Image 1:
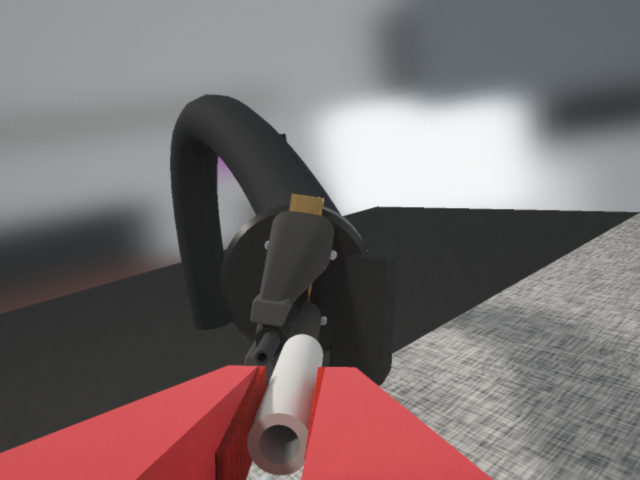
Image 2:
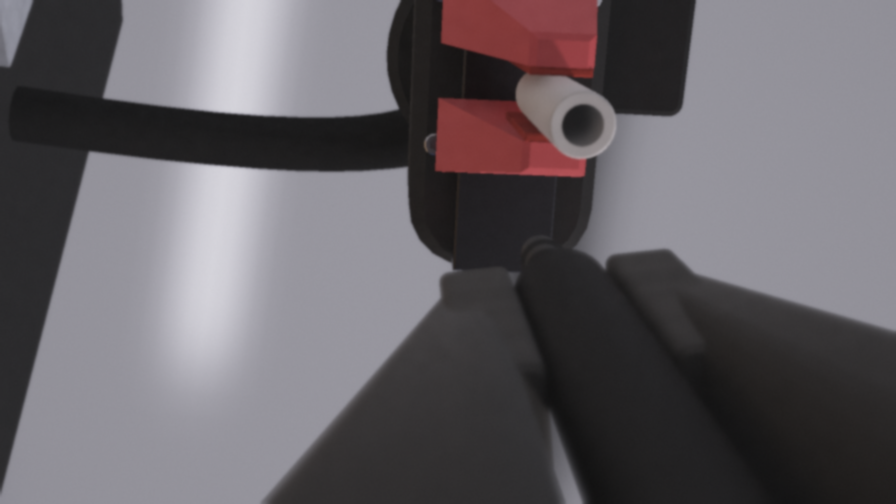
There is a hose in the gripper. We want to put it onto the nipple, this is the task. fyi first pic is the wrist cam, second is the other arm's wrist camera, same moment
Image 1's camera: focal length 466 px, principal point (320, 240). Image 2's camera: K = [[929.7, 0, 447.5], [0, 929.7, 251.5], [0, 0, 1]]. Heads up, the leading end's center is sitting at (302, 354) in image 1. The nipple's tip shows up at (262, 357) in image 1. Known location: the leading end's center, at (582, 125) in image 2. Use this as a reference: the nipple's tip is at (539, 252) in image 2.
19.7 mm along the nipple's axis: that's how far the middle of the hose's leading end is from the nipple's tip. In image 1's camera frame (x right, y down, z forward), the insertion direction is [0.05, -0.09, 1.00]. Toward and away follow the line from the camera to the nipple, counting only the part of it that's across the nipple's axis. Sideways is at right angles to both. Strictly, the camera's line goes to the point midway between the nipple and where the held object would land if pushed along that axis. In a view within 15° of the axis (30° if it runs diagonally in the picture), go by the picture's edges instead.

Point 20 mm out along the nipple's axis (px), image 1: (247, 387)
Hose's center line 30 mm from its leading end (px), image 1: (287, 414)
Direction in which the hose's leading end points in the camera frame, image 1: [0.05, -0.08, 1.00]
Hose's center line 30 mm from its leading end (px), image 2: (549, 100)
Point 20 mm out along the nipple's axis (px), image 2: (518, 213)
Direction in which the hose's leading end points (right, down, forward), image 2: [0.04, 0.27, -0.96]
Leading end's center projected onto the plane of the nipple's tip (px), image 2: (615, 149)
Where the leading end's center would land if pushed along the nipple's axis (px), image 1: (308, 329)
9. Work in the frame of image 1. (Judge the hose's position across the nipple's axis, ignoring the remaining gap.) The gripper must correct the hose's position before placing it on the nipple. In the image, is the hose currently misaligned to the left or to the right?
To the right
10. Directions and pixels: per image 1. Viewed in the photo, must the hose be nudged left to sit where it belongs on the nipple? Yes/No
Yes
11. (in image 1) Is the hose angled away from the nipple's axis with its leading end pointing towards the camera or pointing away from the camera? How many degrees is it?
0°
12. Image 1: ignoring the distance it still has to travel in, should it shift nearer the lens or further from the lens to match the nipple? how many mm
further from the lens, 12 mm
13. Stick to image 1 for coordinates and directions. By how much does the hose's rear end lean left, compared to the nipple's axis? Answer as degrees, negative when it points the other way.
0
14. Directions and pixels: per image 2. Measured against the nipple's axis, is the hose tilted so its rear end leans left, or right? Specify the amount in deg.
0°
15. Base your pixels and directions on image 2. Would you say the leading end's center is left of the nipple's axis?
No
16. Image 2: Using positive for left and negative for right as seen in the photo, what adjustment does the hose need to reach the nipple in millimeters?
+8 mm
